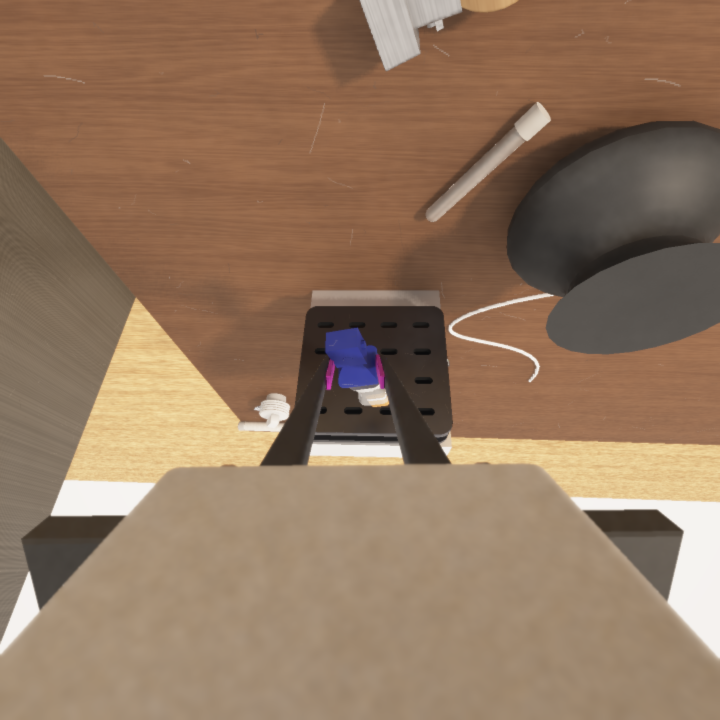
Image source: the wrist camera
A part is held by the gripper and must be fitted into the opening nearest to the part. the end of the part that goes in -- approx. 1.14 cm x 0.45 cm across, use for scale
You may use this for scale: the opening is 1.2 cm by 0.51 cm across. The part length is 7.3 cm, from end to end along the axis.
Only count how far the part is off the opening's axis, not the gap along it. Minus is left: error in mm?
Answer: -5 mm
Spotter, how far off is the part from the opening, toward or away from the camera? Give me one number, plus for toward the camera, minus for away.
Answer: +2 mm
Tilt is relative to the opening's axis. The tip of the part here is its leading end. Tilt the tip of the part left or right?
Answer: Left
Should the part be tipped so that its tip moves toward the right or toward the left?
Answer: Its tip should move toward the left.
